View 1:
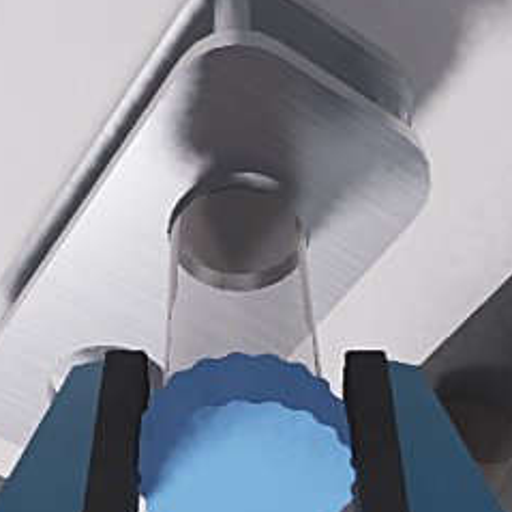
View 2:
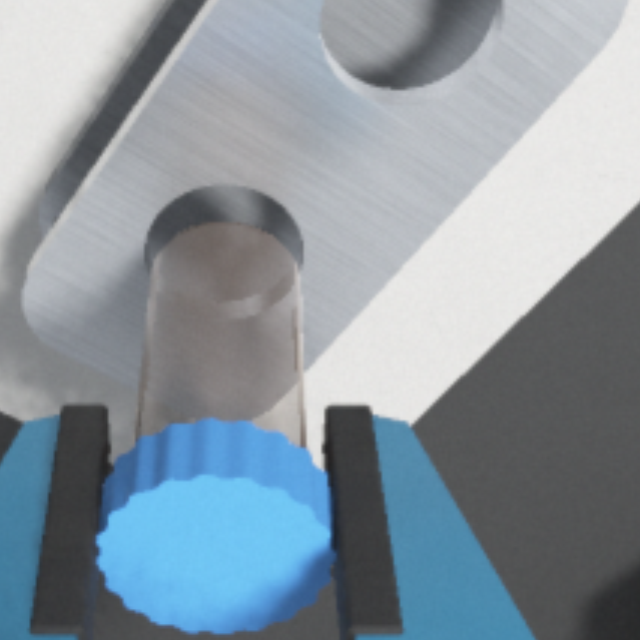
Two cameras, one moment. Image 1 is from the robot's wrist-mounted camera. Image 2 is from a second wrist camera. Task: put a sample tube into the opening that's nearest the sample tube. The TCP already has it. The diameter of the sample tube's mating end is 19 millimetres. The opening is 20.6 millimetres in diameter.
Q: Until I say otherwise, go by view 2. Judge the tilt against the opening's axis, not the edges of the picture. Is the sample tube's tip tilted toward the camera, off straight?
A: Yes.
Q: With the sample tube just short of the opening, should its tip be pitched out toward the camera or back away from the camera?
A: Back away from the camera
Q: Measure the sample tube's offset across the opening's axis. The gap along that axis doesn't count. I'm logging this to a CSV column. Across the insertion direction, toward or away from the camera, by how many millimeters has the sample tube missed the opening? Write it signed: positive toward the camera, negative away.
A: -1.4
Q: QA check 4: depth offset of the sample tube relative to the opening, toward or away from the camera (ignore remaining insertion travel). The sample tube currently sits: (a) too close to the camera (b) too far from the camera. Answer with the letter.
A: b
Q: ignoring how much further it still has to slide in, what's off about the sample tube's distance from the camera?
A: it's too far
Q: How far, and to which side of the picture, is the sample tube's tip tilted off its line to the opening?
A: 1.5° to the right
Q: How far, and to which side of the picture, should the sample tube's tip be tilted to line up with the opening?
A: 1.5° to the left
